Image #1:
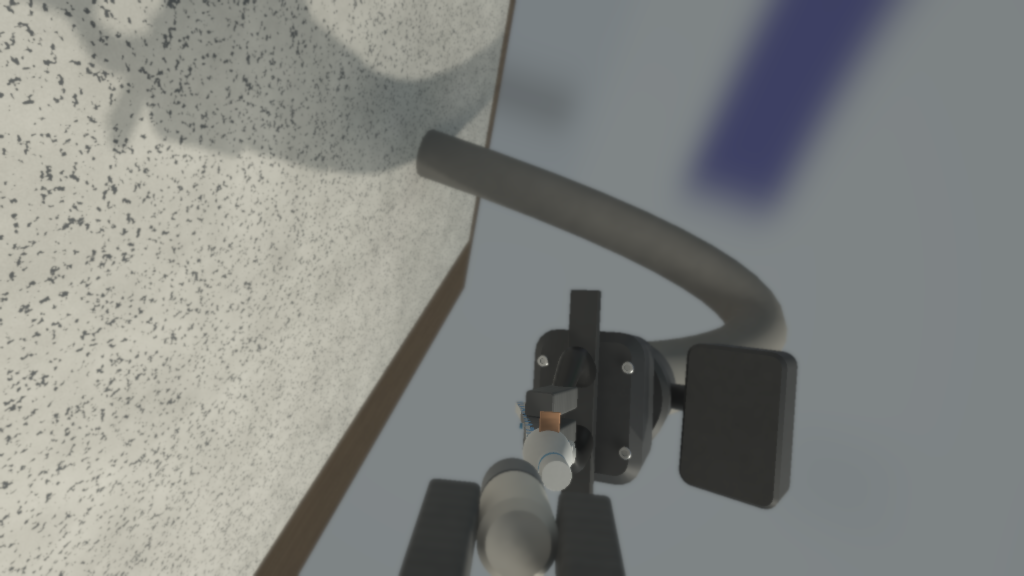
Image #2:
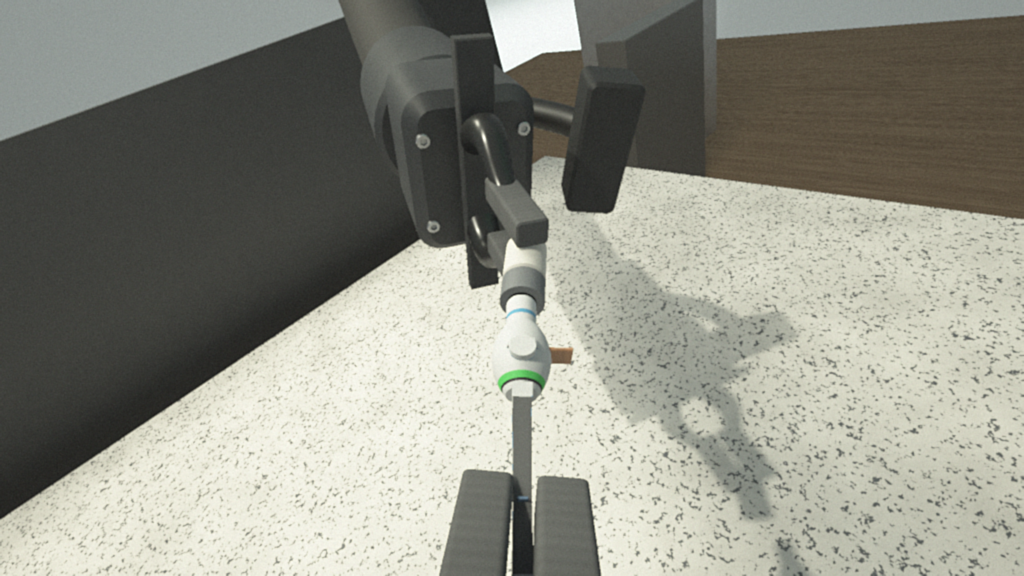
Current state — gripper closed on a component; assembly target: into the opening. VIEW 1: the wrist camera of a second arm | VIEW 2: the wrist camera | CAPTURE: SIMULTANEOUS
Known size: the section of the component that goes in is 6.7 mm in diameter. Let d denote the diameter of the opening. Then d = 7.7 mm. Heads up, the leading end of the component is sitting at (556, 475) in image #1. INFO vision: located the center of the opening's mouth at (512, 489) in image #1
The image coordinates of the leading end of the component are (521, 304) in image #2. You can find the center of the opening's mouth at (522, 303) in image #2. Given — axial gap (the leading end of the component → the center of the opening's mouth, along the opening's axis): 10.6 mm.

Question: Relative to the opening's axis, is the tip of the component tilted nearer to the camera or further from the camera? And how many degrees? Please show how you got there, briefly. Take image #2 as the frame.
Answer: If it were straight, the component would be seen about 45° from end-on
It's seen about 46° from end-on
Its back end leans 46 - 45 = 1° further from the camera, so its tip points nearer to the camera
Answer: nearer, 1 degree
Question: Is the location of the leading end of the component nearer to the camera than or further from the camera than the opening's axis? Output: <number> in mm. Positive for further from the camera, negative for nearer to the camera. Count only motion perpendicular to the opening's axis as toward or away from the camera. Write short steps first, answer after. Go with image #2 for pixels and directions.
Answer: Image #2: tip at (521, 304), opening at (522, 303)
Image #1: tip at (556, 475), opening at (512, 489)
Let g be the gap along the axis, d the offset away from image #2's camera, and s the offset to the right in image #2
s ≈ -0.1 mm
In image #2 it looks 0.4 mm out along the axis: 0.7 g + 0.71 d = 0.4
In image #1 it looks 9.8 mm across the axis (right is positive): -0.99 d + 0.15 s = 9.8
Solving: g = 10.6 mm, d = -9.9 mm
Answer: -9.9
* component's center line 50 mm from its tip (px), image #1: (533, 420)
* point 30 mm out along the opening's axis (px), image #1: (507, 452)
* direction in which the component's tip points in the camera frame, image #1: [0.05, -0.04, -1.00]
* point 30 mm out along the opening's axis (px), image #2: (513, 401)
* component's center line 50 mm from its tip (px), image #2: (521, 541)
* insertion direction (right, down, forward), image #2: [0.08, -0.68, 0.73]
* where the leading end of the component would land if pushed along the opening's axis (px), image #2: (524, 274)
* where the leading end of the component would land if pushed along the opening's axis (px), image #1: (563, 492)
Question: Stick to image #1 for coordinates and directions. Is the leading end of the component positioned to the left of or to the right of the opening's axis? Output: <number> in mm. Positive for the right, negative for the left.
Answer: 9.4
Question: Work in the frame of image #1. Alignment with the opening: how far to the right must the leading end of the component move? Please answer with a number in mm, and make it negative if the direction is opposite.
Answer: -9.4
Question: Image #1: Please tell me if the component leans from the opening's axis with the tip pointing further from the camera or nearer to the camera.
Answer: further
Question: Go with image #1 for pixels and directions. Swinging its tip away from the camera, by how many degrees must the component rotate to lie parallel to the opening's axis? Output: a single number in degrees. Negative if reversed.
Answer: -4
